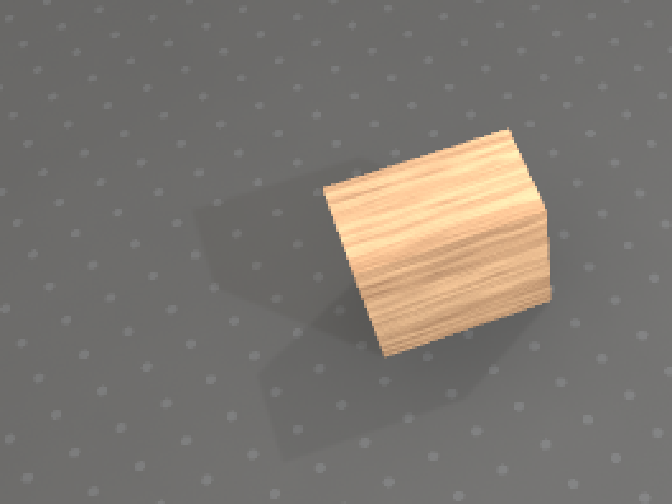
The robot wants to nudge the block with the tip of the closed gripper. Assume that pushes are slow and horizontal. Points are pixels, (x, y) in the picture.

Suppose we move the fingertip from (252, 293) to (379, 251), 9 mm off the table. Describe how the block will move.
It slides, and turns clockwise by about 25° (seen from above).
